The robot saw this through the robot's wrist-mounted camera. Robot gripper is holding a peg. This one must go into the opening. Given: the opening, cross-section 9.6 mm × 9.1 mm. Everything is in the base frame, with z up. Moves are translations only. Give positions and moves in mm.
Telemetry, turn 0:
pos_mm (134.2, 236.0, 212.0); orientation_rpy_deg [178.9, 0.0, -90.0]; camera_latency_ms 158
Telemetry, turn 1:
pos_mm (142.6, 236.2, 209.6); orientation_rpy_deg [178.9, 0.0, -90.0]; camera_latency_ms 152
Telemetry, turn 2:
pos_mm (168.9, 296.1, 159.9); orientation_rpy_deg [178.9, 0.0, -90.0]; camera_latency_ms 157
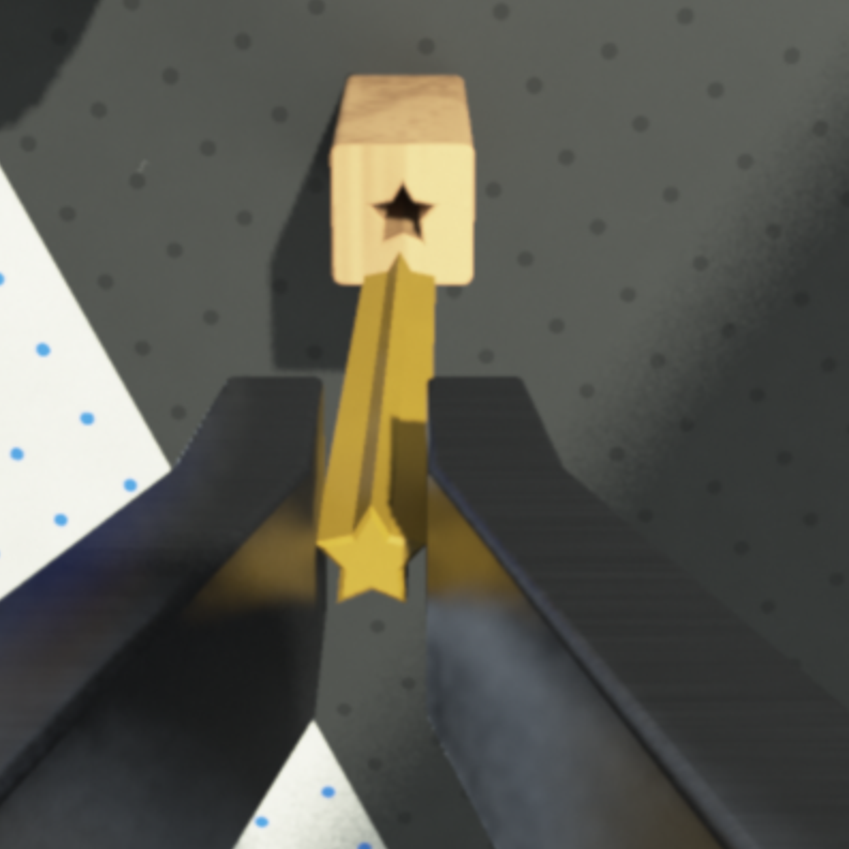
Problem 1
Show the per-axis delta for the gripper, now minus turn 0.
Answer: (34.7, 60.1, -52.1)
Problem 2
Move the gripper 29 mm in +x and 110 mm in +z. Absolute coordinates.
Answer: (197.9, 296.1, 269.9)
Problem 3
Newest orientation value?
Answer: [178.9, 0.0, -90.0]
